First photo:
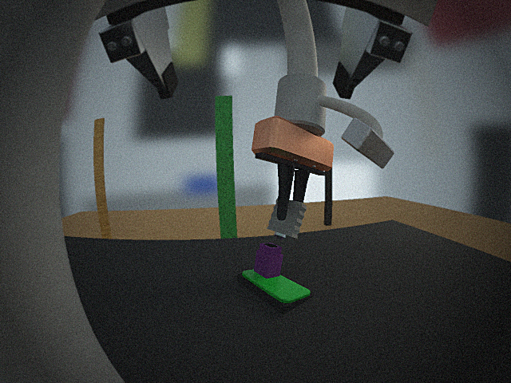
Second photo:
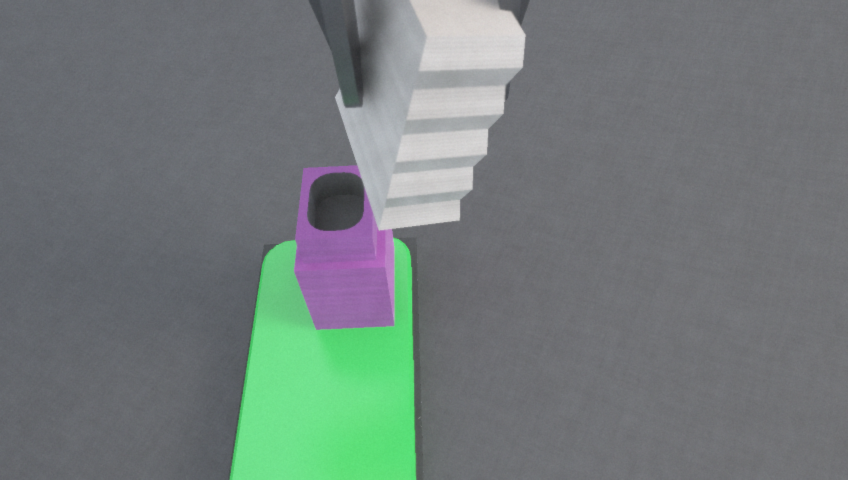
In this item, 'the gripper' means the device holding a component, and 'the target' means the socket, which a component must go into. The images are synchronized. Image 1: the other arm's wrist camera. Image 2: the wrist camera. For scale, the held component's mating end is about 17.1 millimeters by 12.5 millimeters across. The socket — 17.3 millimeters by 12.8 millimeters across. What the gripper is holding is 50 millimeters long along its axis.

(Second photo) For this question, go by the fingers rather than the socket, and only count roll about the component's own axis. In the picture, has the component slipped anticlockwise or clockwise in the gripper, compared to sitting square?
anticlockwise
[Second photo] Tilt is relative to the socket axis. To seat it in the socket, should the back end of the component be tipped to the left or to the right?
left
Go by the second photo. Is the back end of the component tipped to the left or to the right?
right
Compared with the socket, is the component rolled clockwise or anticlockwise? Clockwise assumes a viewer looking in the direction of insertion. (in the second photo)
anticlockwise
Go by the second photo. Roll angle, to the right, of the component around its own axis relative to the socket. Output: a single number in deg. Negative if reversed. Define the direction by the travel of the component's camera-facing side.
16
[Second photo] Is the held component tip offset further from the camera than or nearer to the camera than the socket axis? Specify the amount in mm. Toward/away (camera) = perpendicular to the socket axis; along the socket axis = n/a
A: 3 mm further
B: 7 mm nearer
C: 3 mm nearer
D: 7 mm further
C
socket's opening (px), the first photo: (270, 245)
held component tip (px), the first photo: (279, 239)
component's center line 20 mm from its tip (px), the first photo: (284, 224)
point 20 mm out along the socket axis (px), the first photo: (273, 229)
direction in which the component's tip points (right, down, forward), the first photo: [-0.32, 0.93, -0.15]
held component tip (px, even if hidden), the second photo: (387, 181)
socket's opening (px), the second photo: (336, 200)
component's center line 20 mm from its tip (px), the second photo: (404, 112)
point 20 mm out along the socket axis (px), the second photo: (320, 136)
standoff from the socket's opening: 6 mm
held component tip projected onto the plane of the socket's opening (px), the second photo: (390, 200)
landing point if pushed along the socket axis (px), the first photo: (278, 244)
